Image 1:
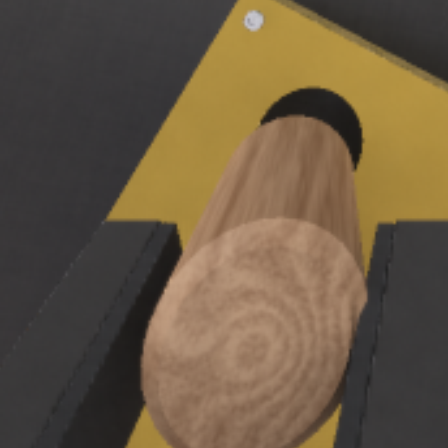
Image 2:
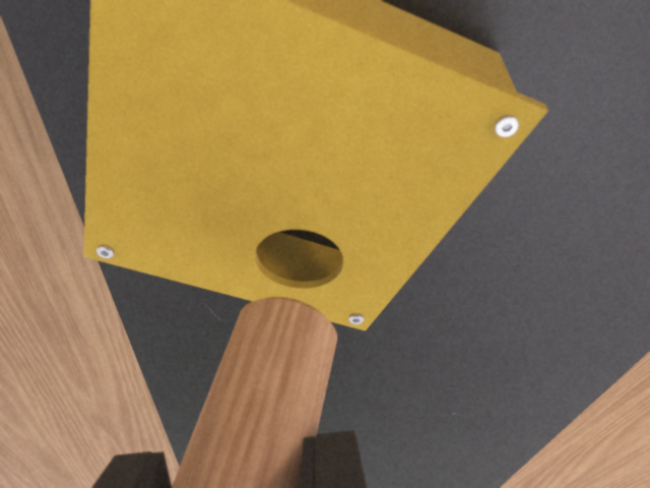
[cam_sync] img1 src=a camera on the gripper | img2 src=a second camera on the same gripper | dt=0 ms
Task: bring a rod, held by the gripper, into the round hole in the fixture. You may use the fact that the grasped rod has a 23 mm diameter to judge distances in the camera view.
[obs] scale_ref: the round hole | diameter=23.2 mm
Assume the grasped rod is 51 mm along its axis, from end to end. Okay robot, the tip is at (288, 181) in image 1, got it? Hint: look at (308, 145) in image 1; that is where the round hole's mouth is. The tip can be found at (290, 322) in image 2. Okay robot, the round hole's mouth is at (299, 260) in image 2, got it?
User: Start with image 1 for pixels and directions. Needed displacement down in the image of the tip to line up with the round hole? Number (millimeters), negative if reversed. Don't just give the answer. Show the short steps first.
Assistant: Tip at (288, 181), round hole at (308, 145)
Gap along the axis ≈ 19.6 mm
Pushed straight in, it lands at (309, 149)
Its miss has a component of 4.2 px down in the image
Scale that way ≈ 5.12 px/mm
Offset = 4.2 / 5.12 = 0.8 mm
Final answer: -0.8
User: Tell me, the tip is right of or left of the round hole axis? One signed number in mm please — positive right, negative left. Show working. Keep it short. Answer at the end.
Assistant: Tip at (288, 181), round hole at (308, 145)
Gap along the axis ≈ 19.6 mm
Pushed straight in, it lands at (309, 149)
Its miss has a component of 1.6 px right
Scale that way ≈ 4.77 px/mm
Offset = 1.6 / 4.77 = 0.3 mm
Final answer: 0.3
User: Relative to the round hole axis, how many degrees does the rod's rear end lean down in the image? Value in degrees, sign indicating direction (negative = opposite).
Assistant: 0
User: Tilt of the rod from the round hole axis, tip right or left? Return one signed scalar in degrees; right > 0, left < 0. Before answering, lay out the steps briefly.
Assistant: Tip at (288, 181)
50 mm back along its center line: (259, 345)
If it were straight, that would be at (180, 349)
The difference has a component of 77.6 px right
At about 9.96 px/mm, that's 77.6 / 9.96 = 7.8 mm
Its rear end leans asin(7.8 / 50) = 9° that way, so its tip points left
Final answer: -9
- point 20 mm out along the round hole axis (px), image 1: (286, 177)
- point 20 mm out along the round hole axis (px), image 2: (292, 325)
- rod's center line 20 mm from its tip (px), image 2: (265, 403)
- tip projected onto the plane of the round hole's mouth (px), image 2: (297, 258)
